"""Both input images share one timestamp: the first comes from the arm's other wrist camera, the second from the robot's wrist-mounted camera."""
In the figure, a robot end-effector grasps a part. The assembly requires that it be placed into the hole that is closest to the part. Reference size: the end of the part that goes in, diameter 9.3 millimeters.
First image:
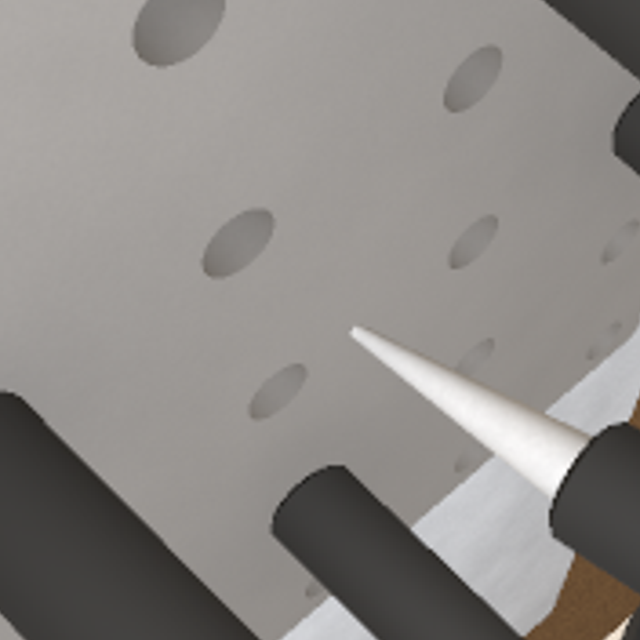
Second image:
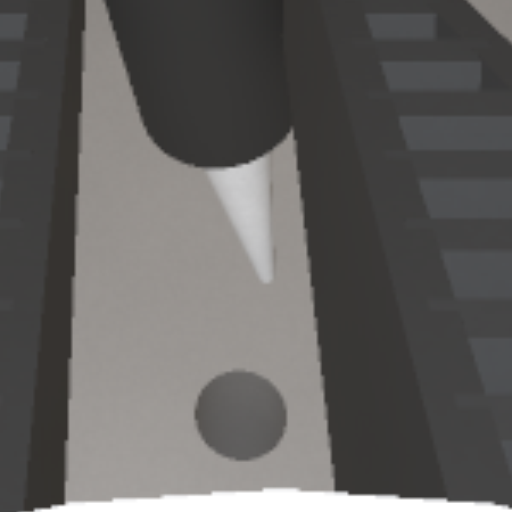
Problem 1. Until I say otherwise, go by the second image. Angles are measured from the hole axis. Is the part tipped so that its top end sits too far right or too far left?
left
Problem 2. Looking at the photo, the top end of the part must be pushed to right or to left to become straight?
right
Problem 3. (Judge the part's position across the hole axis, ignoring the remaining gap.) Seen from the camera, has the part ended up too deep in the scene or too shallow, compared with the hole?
Too deep
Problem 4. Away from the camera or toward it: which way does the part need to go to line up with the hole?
toward
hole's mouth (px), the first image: [239, 243]
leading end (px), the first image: [356, 330]
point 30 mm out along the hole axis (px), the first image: [416, 409]
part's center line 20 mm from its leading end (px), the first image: [485, 413]
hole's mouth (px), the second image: [241, 414]
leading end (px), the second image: [266, 274]
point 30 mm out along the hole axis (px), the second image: [253, 289]
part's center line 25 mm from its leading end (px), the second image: [235, 154]
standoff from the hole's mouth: 13.5 mm
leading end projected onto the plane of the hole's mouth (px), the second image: [260, 330]
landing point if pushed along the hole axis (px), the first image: [282, 261]
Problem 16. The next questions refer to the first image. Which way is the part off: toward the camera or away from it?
Away from the camera, 10.2 mm.
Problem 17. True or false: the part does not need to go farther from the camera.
True
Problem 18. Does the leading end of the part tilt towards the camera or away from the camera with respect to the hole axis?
away
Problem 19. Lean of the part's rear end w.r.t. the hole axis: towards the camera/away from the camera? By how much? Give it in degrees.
towards, 3.4 deg
